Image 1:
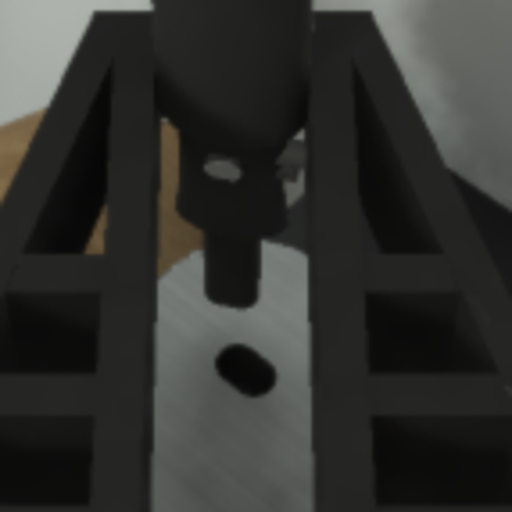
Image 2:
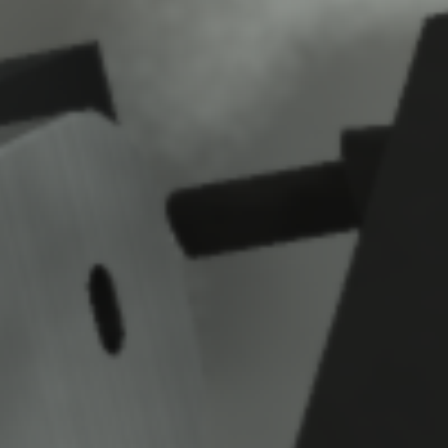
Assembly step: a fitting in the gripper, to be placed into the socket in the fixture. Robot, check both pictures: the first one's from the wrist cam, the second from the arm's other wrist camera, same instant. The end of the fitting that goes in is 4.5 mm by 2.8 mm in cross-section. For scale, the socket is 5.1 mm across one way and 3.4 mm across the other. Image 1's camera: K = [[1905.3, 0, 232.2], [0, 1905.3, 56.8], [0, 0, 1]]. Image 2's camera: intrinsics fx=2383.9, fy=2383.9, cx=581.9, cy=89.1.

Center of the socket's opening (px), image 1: [245, 370]
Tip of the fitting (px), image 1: [232, 293]
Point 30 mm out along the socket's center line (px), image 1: [248, 148]
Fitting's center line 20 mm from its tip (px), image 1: [231, 144]
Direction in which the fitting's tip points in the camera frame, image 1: [0.00, 0.63, 0.78]
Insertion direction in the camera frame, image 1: [0.00, 0.63, 0.78]
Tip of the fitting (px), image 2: [181, 225]
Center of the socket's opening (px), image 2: [106, 309]
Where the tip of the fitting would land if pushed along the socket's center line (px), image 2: [107, 238]
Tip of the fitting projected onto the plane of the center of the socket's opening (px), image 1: [232, 323]
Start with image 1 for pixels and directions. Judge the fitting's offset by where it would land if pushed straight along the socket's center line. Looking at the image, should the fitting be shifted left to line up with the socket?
No
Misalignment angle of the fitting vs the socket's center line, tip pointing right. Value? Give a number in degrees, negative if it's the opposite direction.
0
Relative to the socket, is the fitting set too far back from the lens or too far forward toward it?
Too far back from the lens, 4 mm.
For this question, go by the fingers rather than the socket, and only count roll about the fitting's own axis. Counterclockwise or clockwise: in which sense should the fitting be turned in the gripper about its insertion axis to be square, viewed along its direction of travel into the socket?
Counterclockwise
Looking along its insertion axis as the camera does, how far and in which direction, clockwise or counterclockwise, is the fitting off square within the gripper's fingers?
It's 13° clockwise off square in the fingers.
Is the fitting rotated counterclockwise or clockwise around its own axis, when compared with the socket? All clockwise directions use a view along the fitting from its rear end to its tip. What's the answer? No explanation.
Counterclockwise
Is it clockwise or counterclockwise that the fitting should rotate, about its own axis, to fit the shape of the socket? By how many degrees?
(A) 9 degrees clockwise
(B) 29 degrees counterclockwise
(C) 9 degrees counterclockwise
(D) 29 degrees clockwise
D
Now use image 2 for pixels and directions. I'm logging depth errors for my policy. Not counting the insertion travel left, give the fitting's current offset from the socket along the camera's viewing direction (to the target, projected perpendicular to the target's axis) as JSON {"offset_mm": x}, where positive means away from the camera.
{"offset_mm": 2}
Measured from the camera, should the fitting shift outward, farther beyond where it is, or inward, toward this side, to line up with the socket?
Inward
